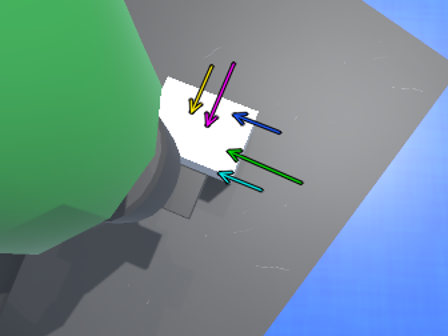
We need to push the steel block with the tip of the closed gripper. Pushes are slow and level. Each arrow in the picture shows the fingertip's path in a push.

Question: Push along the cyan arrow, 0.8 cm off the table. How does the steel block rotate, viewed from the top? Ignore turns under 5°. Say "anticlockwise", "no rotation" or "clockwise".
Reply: clockwise
